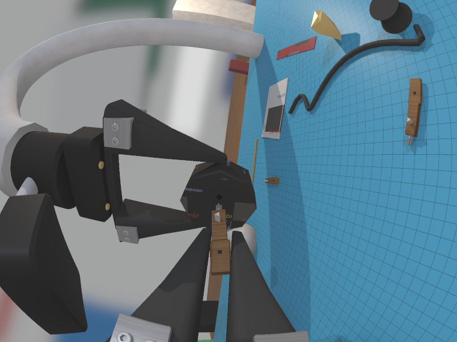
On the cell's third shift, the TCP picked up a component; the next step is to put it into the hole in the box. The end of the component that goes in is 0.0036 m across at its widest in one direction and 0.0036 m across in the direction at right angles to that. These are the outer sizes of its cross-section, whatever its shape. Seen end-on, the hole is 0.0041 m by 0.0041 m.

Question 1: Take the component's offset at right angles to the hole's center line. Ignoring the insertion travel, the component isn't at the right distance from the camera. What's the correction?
Bring it closer to the camera.

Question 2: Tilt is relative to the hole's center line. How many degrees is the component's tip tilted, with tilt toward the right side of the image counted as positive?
-6.4°

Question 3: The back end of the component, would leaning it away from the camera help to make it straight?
No

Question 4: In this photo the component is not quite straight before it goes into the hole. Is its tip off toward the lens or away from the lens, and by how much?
Toward the lens, 4.9°
